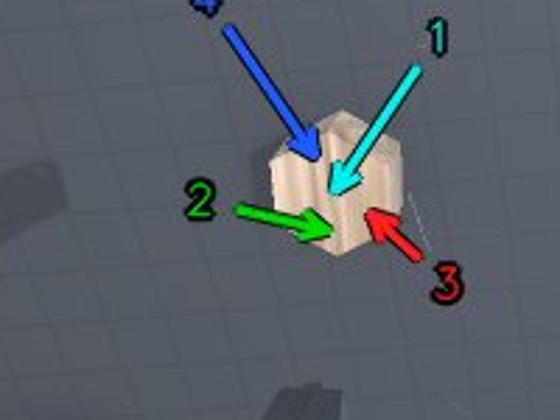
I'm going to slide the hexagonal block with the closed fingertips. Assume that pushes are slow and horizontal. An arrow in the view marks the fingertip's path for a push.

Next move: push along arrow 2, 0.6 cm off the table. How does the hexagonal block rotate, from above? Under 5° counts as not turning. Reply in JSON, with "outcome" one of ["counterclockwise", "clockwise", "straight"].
{"outcome": "counterclockwise"}
